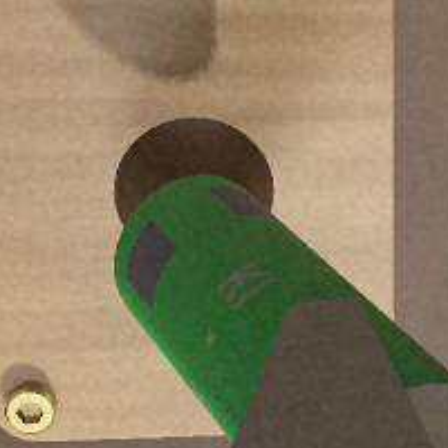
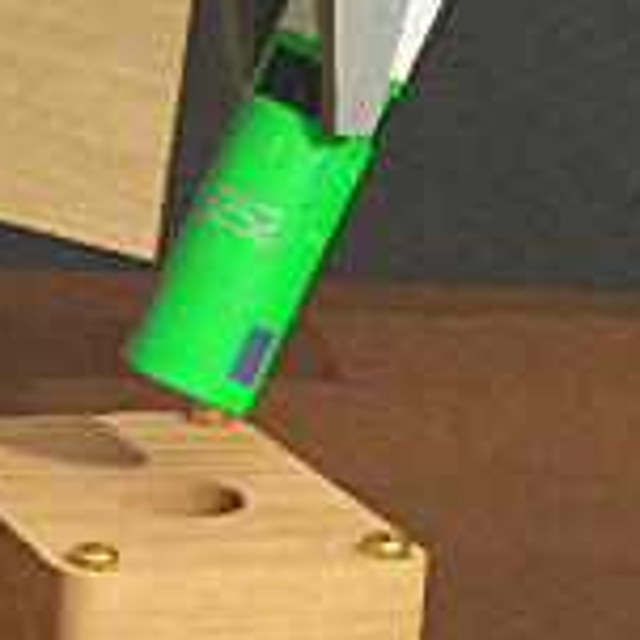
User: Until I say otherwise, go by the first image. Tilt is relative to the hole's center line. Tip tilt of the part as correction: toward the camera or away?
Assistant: As correction, the tip should be tilted 5° toward the camera.
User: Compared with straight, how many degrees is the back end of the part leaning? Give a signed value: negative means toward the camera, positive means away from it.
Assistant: -5°
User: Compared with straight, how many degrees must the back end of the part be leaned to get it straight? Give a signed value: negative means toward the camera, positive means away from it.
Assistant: +5°
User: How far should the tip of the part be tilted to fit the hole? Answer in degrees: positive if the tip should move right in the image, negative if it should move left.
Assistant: +24°
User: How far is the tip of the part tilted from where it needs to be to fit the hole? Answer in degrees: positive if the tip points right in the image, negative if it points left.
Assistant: -24°
